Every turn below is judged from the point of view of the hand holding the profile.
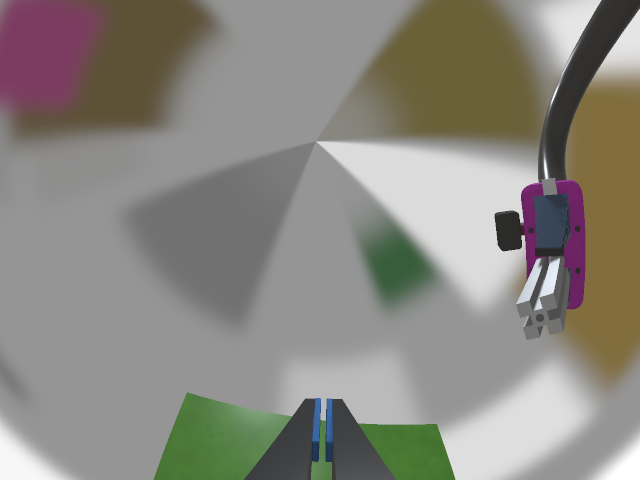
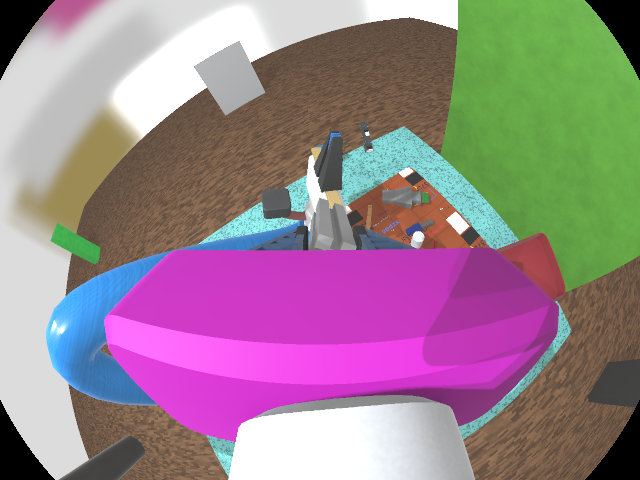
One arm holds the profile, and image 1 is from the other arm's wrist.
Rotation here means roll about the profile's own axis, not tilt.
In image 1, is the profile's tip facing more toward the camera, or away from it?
Toward
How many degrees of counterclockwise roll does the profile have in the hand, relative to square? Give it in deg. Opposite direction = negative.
-20
